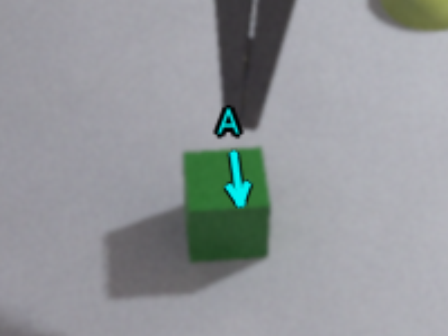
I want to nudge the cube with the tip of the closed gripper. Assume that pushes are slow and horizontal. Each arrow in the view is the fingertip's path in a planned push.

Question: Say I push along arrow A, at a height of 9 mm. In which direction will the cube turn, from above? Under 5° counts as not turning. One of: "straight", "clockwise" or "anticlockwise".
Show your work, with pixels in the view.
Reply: The push goes from (233, 154) to (240, 203).
In the view, it goes mostly down.
The center of mass is at (225, 205). Projected to the push's height, it's at (225, 217).
The push's line passes right of the center of mass.
Pushing down, right of the center of mass, turns it clockwise.
Answer: clockwise
